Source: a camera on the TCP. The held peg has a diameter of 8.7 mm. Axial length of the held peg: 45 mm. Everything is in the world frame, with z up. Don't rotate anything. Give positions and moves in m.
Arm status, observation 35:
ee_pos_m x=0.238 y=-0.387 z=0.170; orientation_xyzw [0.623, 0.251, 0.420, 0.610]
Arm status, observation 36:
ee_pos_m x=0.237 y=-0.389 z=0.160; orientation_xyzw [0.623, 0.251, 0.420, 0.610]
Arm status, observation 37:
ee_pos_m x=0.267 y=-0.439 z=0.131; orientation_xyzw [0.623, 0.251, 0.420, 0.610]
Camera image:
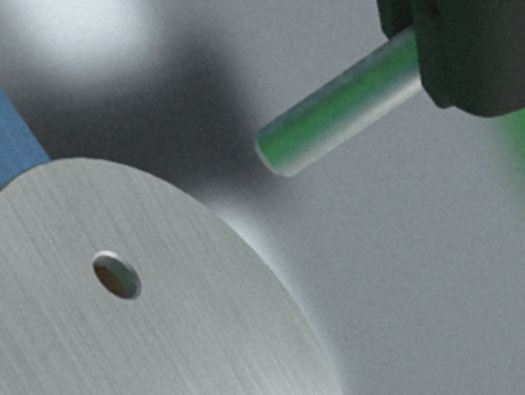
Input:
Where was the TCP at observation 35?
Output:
x=0.238 y=-0.387 z=0.170
